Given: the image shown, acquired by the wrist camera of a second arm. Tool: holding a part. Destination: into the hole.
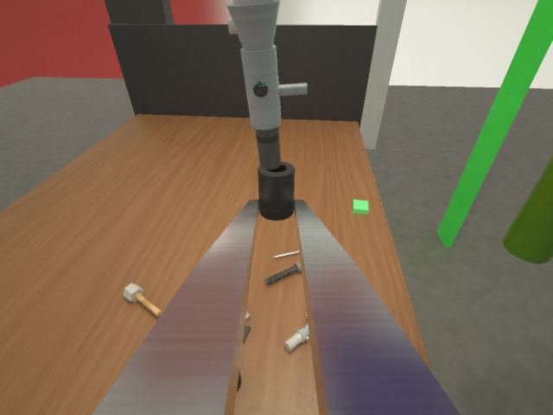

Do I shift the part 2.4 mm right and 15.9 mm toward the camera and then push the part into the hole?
No. That move goes the wrong way. Swing the part's back end 4° right and 8° away from the camera, pivoting on its tip. Move the part 2.4 mm right and 15.9 mm away from the camera. Then guide it straight in.
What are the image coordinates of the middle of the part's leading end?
[270, 164]
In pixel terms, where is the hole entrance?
[276, 168]
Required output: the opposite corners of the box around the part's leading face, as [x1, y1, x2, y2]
[260, 159, 280, 169]
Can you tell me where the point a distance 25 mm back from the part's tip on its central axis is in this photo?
[264, 102]
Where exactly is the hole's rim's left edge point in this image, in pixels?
[265, 168]
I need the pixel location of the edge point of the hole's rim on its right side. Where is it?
[286, 167]
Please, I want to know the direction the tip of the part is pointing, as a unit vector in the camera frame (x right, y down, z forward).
[0.08, 0.78, 0.63]
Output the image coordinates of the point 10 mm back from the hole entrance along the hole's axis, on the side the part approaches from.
[276, 147]
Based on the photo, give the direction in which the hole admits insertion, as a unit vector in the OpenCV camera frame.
[0.01, 0.85, 0.52]
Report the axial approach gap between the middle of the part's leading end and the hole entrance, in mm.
8.7
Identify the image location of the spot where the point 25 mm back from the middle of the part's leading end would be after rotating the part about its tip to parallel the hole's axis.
[269, 99]
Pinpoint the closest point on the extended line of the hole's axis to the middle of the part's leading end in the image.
[276, 150]
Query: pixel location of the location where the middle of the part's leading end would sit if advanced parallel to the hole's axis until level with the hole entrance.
[270, 183]
